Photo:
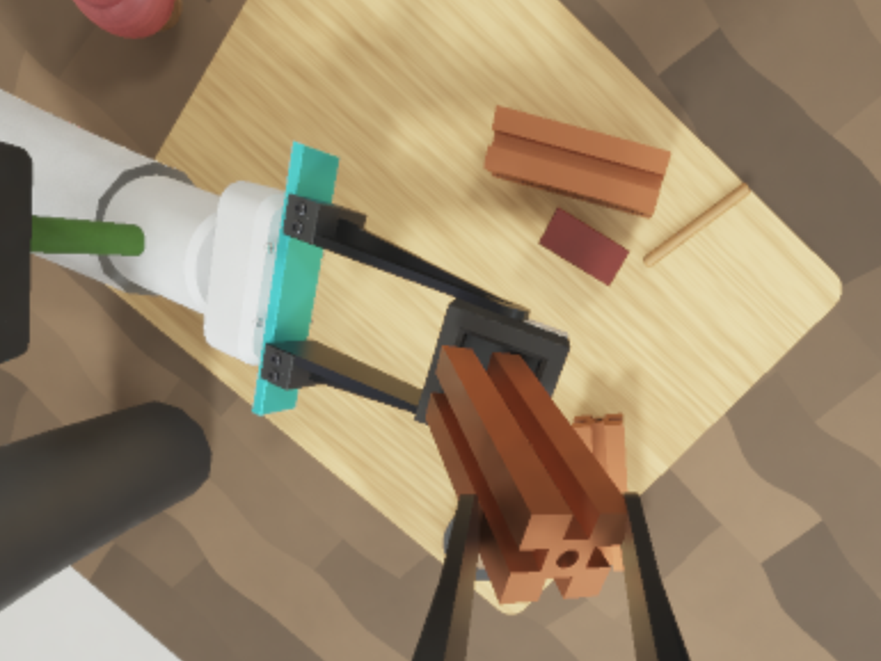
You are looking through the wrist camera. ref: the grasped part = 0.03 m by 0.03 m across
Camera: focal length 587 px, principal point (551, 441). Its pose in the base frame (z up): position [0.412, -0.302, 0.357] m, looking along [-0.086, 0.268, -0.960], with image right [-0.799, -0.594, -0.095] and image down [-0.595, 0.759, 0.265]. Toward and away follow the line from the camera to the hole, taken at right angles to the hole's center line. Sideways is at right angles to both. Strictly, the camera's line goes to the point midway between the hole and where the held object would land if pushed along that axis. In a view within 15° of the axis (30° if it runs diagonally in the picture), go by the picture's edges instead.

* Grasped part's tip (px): (472, 386)
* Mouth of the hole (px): (490, 385)
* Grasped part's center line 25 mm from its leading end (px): (492, 421)
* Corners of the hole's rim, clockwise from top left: (463, 333), (541, 361), (515, 434), (440, 408)
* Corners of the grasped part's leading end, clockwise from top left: (441, 345), (519, 355), (499, 423), (425, 418)
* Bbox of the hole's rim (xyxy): [440, 333, 541, 434]
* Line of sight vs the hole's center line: 15.9 degrees
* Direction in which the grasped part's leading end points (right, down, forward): [-0.37, -0.55, 0.75]
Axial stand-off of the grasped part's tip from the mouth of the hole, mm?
Can't tell exactly at this size: roughly 0 to 12 mm. A closer look would help.
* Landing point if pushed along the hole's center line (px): (475, 380)
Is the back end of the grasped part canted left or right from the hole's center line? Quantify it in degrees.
Right, 25.8 degrees
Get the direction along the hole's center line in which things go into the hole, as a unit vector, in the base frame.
[0.13, -0.01, -0.99]
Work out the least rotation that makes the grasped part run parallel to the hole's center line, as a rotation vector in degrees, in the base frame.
[0, 26, 0]
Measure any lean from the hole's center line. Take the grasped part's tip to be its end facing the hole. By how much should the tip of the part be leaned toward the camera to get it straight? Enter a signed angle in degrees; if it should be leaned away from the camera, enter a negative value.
-6.0°
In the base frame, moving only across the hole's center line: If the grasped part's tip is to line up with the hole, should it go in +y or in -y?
-y
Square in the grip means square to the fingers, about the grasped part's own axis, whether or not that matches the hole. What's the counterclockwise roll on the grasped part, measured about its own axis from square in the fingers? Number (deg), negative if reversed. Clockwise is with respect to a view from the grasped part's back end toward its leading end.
-18.8
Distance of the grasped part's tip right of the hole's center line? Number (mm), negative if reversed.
-6
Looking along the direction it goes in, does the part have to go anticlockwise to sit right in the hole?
No
